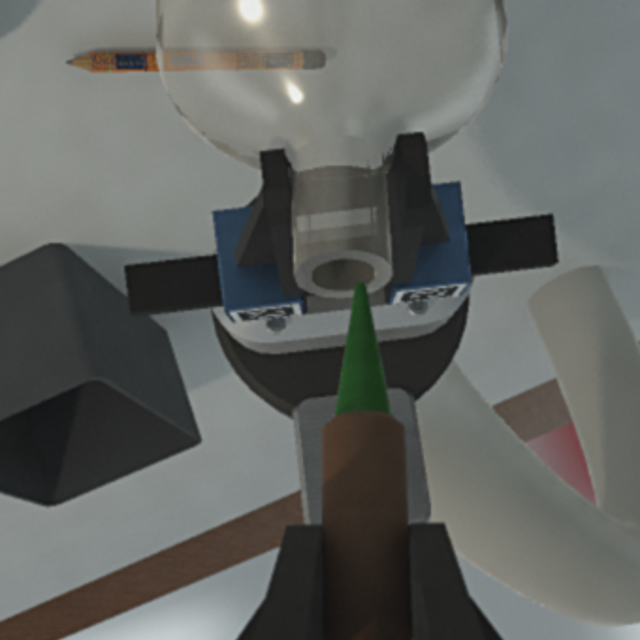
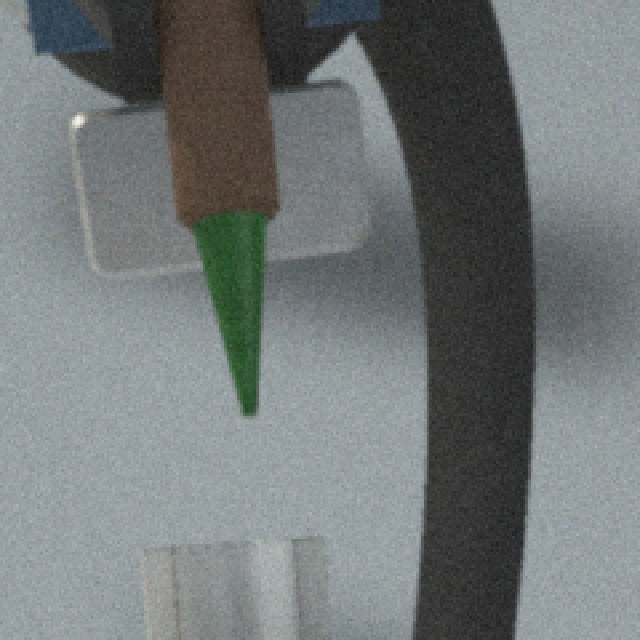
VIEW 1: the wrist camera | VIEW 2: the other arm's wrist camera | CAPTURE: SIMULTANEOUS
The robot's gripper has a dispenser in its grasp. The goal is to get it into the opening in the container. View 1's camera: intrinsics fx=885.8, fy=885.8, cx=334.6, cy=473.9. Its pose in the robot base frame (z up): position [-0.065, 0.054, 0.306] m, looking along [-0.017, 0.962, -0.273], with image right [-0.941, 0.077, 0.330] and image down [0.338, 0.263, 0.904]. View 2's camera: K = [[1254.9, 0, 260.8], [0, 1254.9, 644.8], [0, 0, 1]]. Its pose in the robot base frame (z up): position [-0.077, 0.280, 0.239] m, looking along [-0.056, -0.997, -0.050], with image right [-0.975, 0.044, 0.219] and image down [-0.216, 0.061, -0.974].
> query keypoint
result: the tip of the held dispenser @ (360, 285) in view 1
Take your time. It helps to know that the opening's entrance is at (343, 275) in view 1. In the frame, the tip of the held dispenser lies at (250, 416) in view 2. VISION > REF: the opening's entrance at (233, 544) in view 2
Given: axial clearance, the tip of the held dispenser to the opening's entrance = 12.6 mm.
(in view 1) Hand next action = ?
Shift the dispenser 2 mm left and 21 mm away from the camera. Then guide it straight in.
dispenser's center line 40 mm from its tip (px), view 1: (366, 598)
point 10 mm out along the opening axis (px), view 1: (346, 335)
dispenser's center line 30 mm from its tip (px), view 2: (217, 103)
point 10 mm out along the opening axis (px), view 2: (224, 420)
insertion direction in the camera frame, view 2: [0.07, 1.00, 0.06]
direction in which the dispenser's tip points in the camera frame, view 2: [0.11, 0.99, 0.05]
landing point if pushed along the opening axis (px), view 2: (259, 546)
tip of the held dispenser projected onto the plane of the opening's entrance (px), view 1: (355, 198)
